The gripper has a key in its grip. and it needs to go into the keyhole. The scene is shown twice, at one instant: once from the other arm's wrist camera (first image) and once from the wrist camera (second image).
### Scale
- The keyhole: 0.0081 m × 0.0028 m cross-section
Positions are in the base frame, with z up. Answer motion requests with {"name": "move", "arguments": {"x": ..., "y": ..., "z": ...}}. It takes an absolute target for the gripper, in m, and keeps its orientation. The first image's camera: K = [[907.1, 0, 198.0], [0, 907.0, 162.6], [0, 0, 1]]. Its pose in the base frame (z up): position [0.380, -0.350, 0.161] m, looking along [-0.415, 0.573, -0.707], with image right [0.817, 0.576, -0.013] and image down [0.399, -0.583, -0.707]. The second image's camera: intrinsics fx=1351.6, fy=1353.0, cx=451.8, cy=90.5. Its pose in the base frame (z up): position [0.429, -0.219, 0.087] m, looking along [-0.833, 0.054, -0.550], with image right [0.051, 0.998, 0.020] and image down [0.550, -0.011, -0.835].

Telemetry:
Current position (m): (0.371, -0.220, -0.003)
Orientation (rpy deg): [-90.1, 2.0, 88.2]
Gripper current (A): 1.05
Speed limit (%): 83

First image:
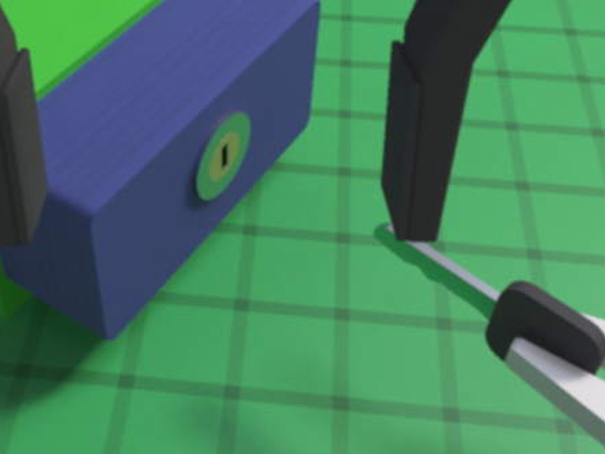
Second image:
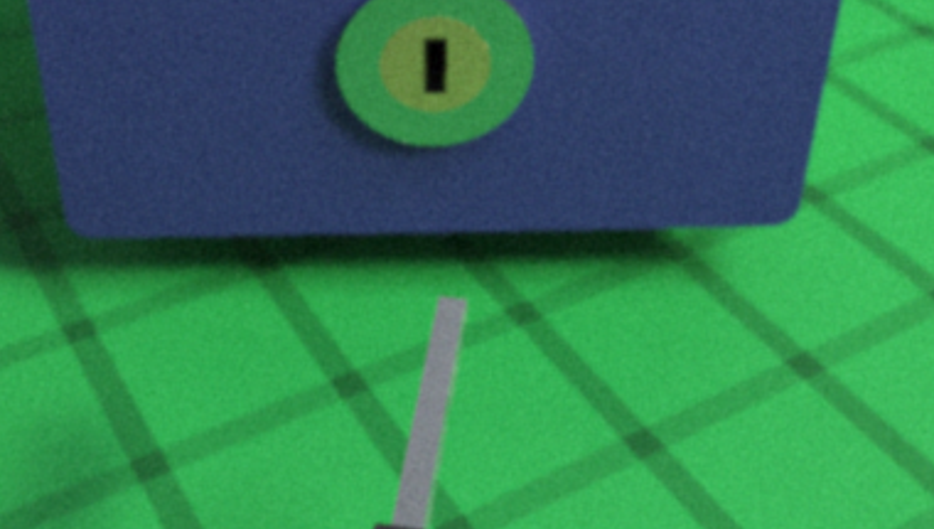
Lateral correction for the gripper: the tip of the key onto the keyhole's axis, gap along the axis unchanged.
{"name": "move", "arguments": {"x": 0.371, "y": -0.220, "z": -0.003}}
